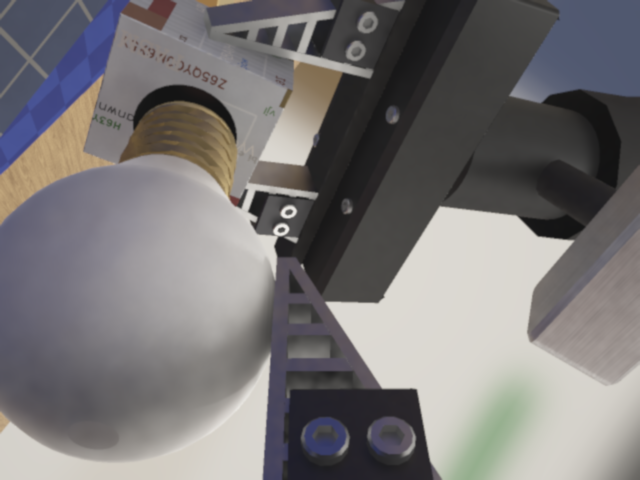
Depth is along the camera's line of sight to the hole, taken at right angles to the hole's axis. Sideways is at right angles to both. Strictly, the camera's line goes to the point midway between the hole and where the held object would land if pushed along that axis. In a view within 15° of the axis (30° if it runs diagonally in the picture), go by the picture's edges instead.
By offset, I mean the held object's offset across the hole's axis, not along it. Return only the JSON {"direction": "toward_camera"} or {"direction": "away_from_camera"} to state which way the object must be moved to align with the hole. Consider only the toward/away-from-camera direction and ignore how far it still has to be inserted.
{"direction": "away_from_camera"}
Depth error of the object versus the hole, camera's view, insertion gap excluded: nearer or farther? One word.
nearer
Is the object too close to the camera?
Yes.
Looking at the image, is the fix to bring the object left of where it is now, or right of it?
The fix is to bring it left.
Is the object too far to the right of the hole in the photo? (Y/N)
Y
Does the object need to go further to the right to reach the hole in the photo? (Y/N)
N
